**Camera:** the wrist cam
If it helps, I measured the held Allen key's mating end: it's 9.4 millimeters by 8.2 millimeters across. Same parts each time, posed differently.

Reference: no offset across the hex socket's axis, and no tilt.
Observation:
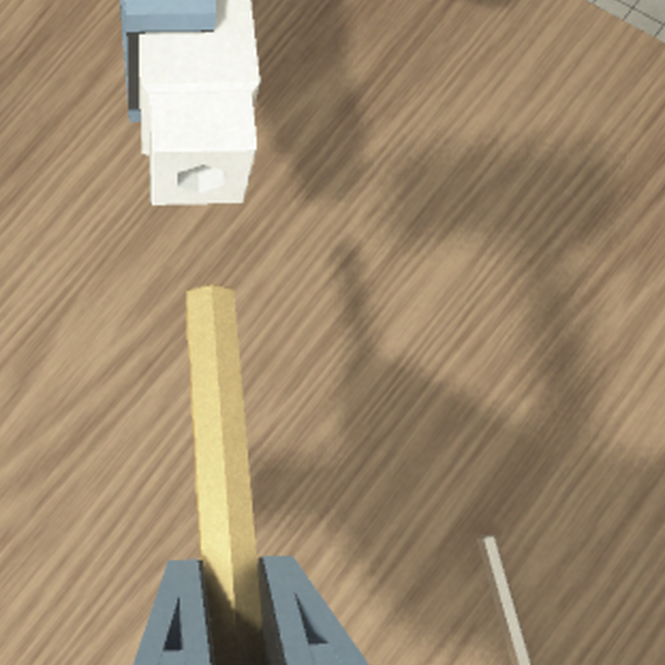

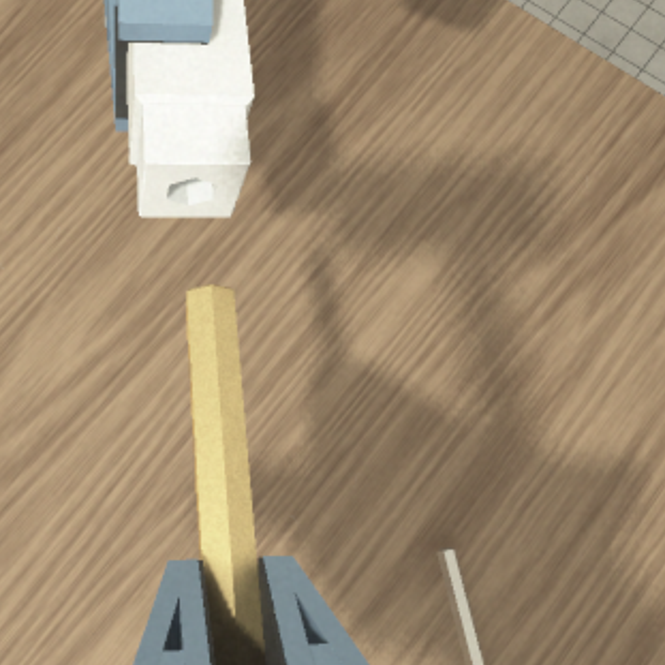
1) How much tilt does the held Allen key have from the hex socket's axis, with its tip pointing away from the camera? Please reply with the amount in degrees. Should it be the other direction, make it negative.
0

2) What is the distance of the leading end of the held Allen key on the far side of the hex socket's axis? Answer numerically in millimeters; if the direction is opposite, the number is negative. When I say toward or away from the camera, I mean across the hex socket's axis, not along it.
1

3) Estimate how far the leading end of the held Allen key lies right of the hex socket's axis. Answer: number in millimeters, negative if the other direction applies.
2

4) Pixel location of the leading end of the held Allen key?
(209, 292)

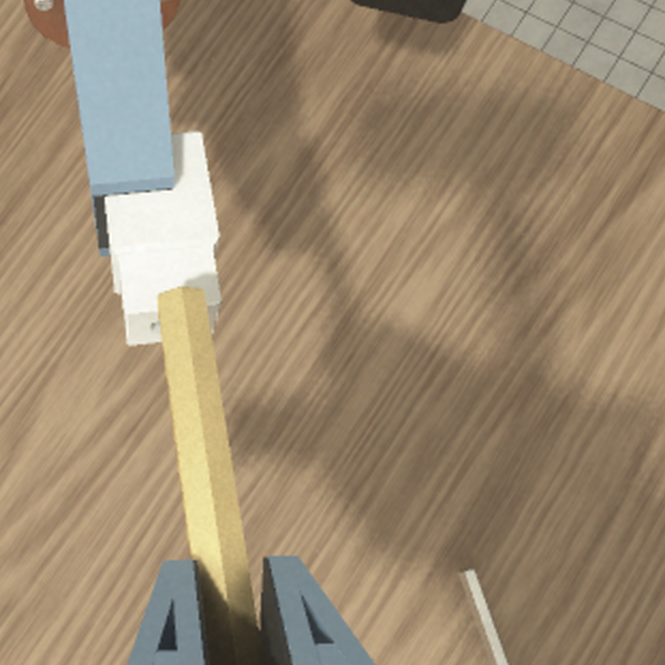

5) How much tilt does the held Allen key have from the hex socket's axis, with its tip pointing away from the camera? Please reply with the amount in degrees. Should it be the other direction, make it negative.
0

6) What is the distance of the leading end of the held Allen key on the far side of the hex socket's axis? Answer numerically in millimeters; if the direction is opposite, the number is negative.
-21

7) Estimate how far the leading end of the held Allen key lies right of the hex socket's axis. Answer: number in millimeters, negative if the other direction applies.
2

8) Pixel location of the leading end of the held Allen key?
(179, 294)
